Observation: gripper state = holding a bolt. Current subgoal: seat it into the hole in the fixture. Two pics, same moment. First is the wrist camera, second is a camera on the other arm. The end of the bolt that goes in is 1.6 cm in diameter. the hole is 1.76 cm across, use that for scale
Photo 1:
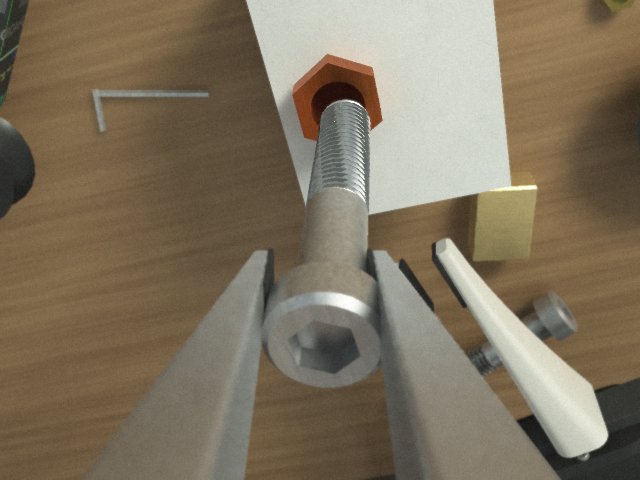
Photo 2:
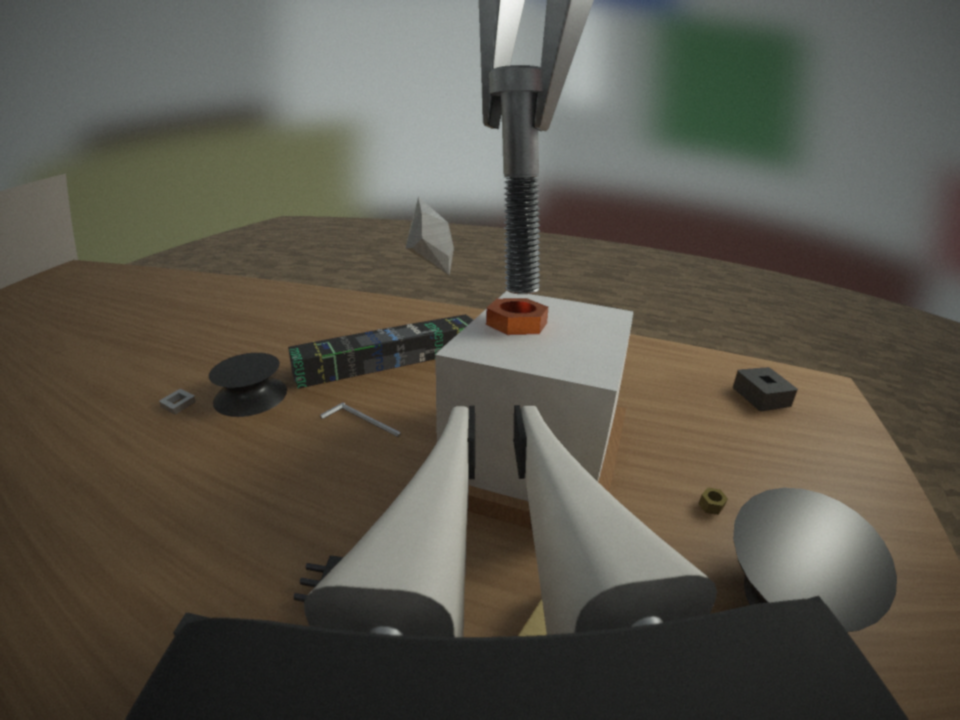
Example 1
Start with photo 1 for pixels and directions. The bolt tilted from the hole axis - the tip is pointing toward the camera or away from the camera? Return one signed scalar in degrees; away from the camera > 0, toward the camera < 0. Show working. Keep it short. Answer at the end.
If it were straight, the bolt would be seen about 23° from end-on
It's seen about 25° from end-on
Its rear end leans 25 - 23 = 2° away from the camera, so its tip points toward the camera
=> -2
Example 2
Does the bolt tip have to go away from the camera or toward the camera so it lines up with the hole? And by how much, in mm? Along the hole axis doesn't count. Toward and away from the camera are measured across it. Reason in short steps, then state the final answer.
Photo 1: tip at (345, 122), hole at (338, 107)
Photo 2: tip at (522, 289), hole at (518, 307)
Let g be the gap along the axis, d the offset away from photo 1's camera, and s the offset to the right in photo 1
s ≈ 2.1 mm
In photo 1 it looks 4.4 mm out along the axis: 0.38 g + 0.93 d - 0.01 s = 4.4
In photo 2 it looks 8.1 mm out along the axis: 0.94 g - 0.3 d - 0.14 s = 8.1
Solving: g = 9.2 mm, d = 1.0 mm
=> Toward, 1.0 mm
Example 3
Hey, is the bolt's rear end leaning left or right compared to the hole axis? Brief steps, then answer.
Tip at (345, 122)
50 mm back along its center line: (337, 208)
If it were straight, that would be at (349, 203)
The difference has a component of 12.4 px left
At about 4.02 px/mm, that's 12.4 / 4.02 = 3.1 mm
Its rear end leans asin(3.1 / 50) = 4° that way, so its tip points right
=> Left
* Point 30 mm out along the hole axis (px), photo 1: (339, 148)
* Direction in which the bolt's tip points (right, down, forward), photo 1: [0.07, -0.57, 0.82]
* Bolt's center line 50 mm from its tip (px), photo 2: (521, 180)
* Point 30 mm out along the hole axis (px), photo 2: (522, 244)
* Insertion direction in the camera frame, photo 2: [-0.03, 0.90, 0.44]
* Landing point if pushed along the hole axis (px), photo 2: (521, 308)
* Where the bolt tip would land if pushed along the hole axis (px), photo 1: (344, 110)
